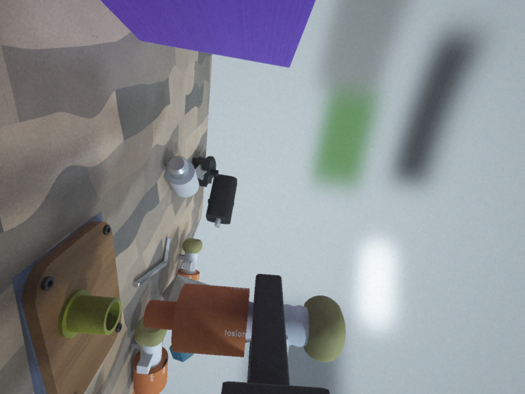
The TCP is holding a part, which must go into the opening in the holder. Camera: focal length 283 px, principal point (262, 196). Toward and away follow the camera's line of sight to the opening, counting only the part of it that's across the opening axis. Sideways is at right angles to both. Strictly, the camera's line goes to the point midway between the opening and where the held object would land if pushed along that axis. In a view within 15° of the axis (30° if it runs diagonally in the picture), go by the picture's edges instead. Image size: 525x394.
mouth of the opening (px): (113, 315)
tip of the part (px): (148, 313)
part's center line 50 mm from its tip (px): (276, 323)
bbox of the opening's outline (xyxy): [105, 301, 119, 330]
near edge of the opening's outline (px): (107, 315)
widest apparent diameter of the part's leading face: 28 px
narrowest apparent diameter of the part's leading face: 8 px
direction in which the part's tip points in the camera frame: [-1.00, -0.09, -0.02]
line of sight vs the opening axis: 67 degrees
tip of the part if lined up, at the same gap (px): (148, 318)
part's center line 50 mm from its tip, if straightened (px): (276, 323)
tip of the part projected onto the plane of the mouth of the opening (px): (112, 310)

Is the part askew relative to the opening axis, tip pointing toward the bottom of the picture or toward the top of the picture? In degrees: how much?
0 degrees

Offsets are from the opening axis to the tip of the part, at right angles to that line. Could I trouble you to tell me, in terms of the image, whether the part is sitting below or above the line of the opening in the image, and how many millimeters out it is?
Above, 2 mm

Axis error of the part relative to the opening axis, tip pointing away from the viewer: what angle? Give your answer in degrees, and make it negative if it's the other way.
0
